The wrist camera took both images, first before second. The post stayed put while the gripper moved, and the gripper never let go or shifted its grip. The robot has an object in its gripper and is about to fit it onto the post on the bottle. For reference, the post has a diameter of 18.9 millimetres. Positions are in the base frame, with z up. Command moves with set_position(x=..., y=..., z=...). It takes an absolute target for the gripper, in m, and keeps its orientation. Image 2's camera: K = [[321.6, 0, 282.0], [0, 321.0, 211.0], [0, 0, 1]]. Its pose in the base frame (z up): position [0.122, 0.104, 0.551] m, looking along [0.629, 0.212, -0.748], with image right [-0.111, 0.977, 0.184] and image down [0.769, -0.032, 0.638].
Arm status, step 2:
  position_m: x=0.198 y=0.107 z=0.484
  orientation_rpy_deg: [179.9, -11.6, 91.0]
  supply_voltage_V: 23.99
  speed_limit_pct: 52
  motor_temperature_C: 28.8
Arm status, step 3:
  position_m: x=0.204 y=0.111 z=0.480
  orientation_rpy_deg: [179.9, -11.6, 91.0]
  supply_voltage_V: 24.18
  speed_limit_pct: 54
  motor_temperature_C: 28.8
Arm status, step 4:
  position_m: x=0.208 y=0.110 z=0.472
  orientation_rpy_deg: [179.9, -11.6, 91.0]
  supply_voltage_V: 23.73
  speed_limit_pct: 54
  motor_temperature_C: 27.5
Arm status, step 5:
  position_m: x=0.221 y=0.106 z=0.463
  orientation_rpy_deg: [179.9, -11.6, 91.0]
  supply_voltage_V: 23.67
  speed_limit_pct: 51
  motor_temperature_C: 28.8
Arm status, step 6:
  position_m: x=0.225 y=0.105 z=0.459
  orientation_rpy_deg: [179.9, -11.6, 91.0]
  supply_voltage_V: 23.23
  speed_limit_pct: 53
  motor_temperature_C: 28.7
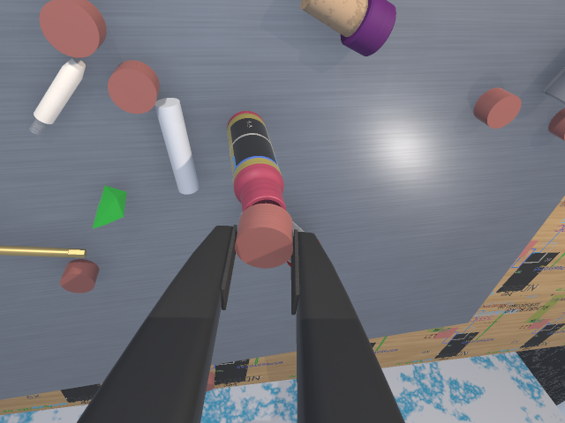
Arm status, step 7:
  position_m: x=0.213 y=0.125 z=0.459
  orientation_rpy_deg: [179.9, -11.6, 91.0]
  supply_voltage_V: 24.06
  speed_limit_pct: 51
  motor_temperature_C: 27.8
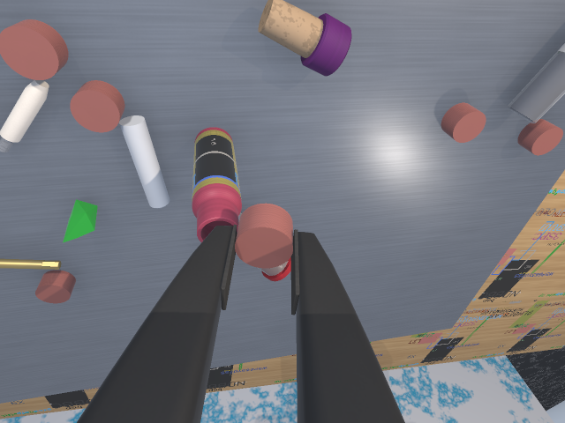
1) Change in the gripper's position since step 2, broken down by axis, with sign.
x=0.015 y=0.018 z=-0.025

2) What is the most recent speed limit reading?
51%
